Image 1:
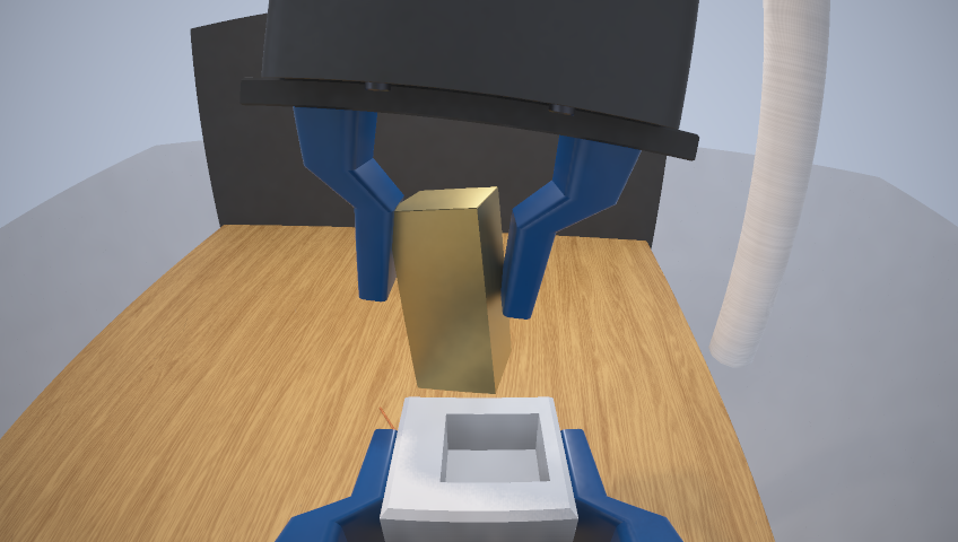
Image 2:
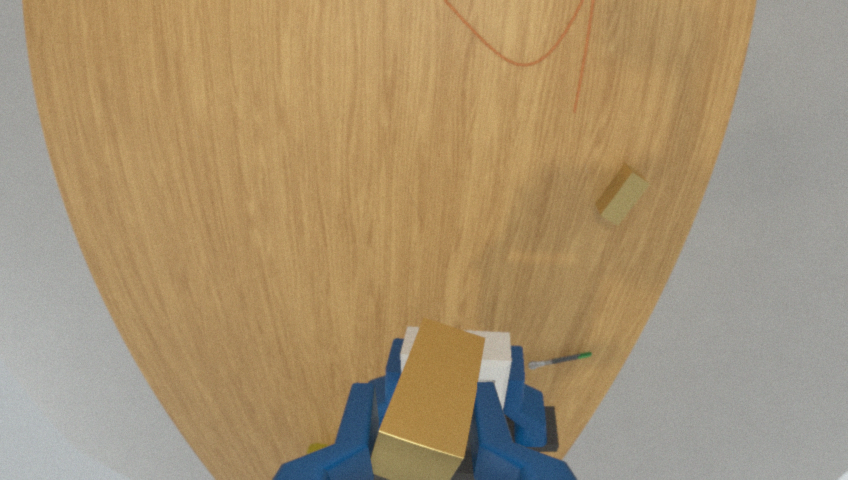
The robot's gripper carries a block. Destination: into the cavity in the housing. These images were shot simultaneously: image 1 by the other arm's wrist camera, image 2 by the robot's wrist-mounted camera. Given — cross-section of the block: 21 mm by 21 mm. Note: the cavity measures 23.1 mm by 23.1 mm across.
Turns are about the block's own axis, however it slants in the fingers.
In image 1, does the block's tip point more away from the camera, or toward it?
Away
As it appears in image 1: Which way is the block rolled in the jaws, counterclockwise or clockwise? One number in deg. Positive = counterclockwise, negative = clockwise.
-14
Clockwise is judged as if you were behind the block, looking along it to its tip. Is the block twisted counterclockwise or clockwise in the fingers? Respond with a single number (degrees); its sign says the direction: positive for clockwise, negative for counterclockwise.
14
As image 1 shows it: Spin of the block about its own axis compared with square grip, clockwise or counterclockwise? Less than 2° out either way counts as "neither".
Clockwise
